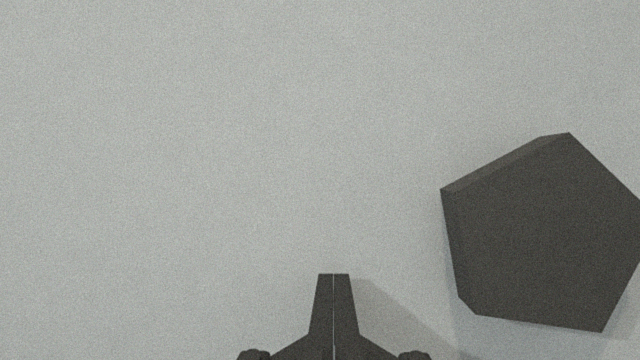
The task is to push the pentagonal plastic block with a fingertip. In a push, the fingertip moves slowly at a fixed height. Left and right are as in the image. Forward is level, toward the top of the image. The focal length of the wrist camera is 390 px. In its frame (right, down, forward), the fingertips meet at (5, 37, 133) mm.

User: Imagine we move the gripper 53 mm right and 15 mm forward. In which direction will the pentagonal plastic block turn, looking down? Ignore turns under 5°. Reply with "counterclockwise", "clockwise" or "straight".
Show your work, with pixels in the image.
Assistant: The push goes from (333, 288) to (491, 245).
In the image, it goes mostly right.
The center of mass is at (537, 234). Projected to the push's height, it's at (531, 232).
The push's line passes through the center of mass.
Pushing right, through the center of mass, slides it with almost no turn.
Answer: straight
